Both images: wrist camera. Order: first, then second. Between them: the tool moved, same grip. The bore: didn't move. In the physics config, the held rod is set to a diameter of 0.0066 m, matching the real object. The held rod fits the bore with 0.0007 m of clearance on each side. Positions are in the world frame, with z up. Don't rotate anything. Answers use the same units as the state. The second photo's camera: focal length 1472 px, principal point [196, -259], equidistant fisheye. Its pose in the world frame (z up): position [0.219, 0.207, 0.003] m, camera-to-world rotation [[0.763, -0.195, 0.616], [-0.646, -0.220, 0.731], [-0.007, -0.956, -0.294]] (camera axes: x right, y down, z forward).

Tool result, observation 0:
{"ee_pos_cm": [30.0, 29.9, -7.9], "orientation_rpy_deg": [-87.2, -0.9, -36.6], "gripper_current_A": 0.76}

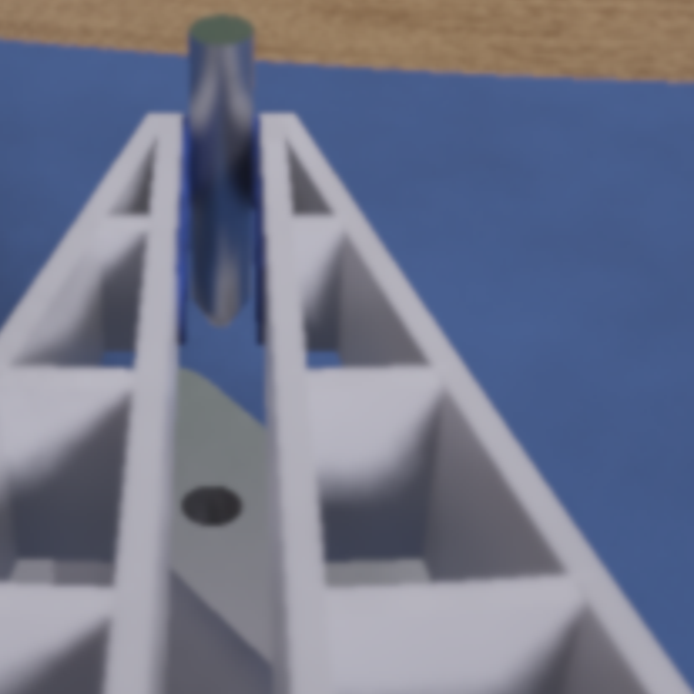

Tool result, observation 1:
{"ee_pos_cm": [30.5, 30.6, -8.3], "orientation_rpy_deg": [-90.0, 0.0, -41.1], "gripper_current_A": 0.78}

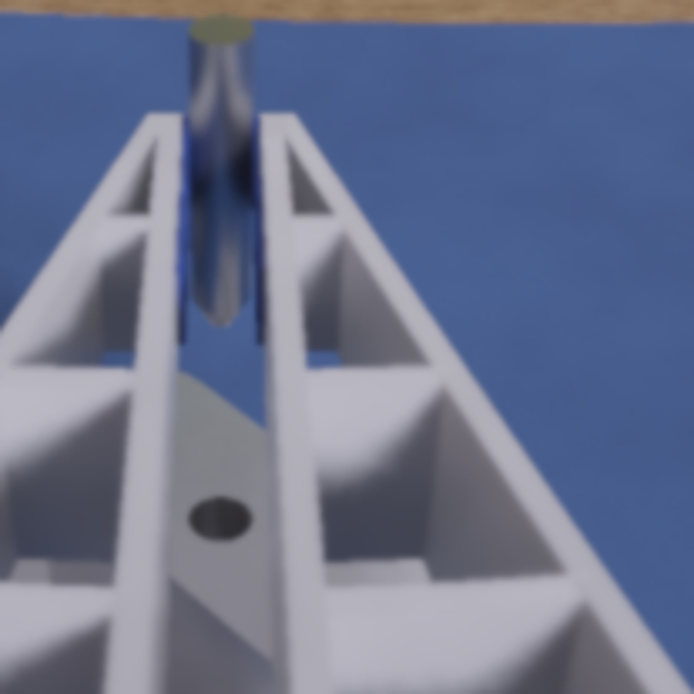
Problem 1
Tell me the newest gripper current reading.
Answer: 0.78 A

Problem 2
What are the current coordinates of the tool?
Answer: [30.5, 30.6, -8.3]

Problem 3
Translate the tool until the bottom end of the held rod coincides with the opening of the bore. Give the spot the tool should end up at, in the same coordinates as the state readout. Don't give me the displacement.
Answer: [30.5, 30.6, -11.7]

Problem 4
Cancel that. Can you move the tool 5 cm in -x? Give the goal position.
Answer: [25.5, 30.6, -8.3]
